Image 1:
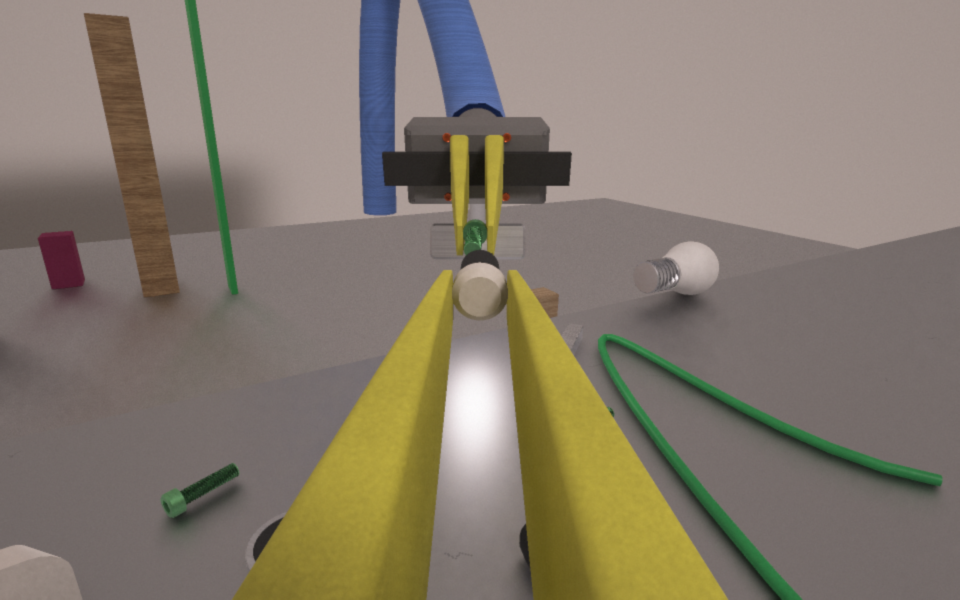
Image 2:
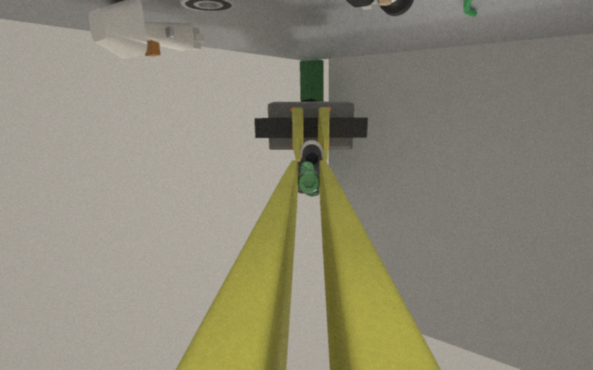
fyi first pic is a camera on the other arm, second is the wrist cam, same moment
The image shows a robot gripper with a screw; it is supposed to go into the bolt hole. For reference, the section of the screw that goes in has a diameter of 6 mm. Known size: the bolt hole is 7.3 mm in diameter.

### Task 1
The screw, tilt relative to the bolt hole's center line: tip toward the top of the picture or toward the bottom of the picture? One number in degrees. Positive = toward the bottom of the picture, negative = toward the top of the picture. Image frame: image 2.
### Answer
-0.7
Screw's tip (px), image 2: [307, 167]
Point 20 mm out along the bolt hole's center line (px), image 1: [480, 250]
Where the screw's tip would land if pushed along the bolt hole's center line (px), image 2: [307, 158]
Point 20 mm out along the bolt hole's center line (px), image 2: [312, 167]
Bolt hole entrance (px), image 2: [311, 159]
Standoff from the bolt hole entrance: 0.022 m
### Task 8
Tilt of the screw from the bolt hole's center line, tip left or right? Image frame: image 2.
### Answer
Left
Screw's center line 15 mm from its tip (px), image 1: [474, 238]
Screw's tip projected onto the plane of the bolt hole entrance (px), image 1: [471, 270]
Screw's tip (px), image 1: [472, 250]
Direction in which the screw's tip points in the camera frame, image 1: [-0.03, 0.37, -0.93]
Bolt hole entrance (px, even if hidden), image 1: [480, 268]
